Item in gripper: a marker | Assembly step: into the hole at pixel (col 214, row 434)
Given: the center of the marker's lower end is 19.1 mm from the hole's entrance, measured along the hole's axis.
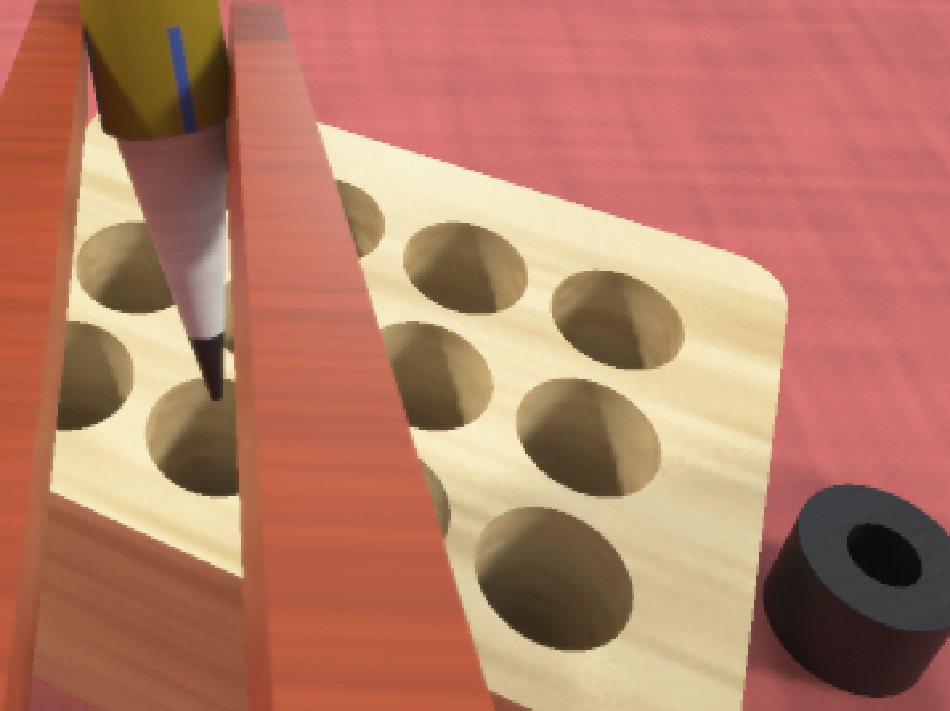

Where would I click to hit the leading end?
x=216, y=396
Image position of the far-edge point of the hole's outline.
x=219, y=377
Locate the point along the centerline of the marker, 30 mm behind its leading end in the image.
x=168, y=117
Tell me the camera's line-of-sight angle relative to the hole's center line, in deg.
36°
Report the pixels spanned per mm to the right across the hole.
8.7
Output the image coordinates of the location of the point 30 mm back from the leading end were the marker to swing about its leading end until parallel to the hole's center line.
x=233, y=181
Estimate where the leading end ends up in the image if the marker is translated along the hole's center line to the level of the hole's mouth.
x=208, y=506
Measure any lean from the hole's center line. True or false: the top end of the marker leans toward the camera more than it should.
False
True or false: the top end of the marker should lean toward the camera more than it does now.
True
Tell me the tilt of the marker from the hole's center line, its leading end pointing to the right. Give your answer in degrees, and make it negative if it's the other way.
13
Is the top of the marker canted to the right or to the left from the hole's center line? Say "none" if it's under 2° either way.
Left
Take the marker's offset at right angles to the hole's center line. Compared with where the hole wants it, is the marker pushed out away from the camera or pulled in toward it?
Pulled in
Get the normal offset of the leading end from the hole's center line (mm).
9 mm
